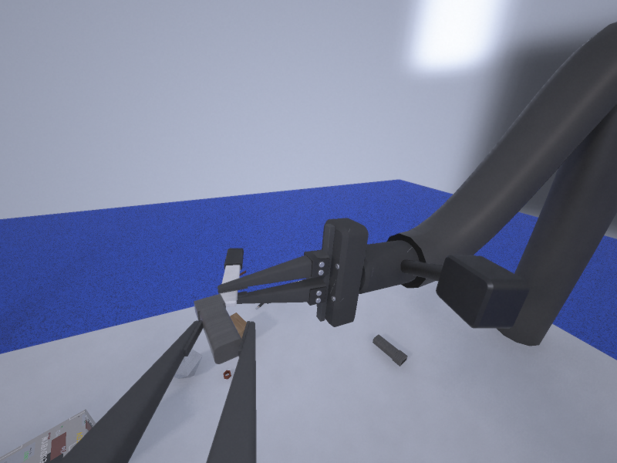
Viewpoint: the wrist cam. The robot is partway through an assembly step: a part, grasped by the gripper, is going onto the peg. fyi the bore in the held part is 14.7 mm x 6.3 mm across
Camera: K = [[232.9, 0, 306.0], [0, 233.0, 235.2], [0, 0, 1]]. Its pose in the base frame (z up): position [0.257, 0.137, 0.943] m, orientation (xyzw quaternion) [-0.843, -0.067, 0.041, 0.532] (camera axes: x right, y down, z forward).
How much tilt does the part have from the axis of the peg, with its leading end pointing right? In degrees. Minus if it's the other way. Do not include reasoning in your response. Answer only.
-21
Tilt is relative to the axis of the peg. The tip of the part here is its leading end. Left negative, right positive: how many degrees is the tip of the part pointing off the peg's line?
-21°
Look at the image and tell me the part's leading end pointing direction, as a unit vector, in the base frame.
[-0.68, 0.73, -0.06]
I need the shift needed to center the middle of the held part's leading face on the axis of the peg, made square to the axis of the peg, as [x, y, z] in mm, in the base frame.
[10.8, 3.5, -7.6]
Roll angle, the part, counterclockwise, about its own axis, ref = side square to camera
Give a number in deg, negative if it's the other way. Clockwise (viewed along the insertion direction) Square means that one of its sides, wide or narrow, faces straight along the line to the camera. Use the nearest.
-12
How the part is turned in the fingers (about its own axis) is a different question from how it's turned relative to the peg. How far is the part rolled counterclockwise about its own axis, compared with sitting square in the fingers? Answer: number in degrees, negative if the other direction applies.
0
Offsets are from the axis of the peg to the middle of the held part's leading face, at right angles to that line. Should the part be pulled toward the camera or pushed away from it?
pushed
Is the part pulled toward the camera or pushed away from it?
pulled
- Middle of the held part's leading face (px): (208,302)
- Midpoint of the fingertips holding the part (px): (225,323)
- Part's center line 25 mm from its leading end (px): (217,323)
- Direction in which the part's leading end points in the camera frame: [-0.56, -0.30, 0.77]
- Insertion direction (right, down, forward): [-0.21, -0.34, 0.92]
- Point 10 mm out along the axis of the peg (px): (225,313)
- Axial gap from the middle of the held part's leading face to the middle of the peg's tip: 5 mm
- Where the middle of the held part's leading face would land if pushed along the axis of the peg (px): (209,298)
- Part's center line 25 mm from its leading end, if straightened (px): (200,327)
